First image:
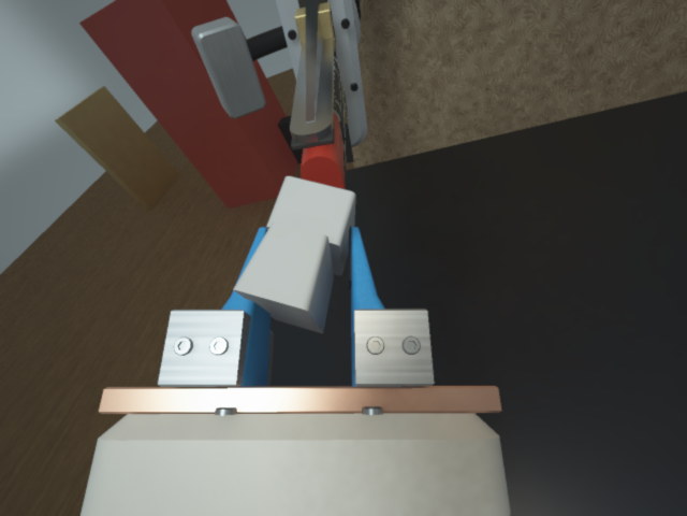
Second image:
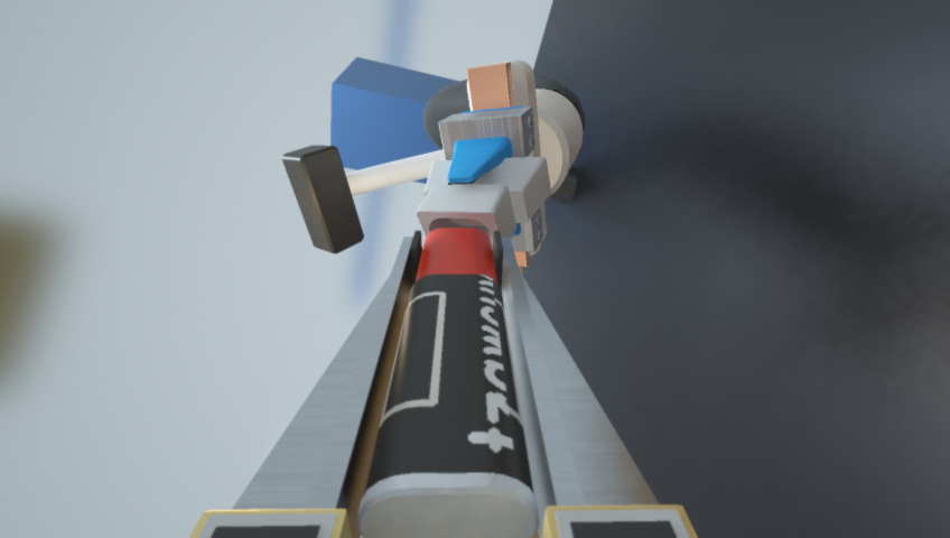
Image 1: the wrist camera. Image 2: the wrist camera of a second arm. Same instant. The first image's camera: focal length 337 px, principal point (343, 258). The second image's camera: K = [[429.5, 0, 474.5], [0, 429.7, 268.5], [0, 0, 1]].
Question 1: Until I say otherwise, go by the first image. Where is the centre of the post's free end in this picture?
(323, 186)
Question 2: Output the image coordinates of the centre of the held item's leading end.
(323, 208)
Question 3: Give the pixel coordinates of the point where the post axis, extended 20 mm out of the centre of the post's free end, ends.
(322, 225)
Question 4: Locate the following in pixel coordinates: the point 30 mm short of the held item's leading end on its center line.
(294, 295)
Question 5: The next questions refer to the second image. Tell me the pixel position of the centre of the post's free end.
(457, 246)
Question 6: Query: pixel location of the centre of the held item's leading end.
(460, 234)
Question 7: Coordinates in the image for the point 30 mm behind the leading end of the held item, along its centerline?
(485, 186)
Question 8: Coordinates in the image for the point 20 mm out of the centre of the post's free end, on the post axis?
(458, 225)
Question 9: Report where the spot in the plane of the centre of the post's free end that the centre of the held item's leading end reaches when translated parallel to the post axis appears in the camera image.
(459, 246)
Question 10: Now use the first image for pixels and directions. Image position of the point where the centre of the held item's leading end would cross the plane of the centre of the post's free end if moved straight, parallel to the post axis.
(324, 188)
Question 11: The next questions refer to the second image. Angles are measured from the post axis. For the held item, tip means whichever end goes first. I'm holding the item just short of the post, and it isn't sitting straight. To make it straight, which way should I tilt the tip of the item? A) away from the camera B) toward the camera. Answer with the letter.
B
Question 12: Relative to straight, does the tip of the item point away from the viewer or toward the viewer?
away
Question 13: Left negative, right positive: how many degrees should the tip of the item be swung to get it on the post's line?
19°
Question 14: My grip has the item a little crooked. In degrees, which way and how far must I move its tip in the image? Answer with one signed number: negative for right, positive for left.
-19°
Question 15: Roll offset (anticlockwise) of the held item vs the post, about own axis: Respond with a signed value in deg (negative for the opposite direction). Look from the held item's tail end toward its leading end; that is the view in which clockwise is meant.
-12
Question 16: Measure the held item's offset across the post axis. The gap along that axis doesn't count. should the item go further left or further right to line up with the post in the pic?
further left
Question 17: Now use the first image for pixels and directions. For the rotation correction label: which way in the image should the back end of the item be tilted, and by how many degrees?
Right, 16°
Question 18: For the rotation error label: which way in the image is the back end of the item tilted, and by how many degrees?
Left, 16°
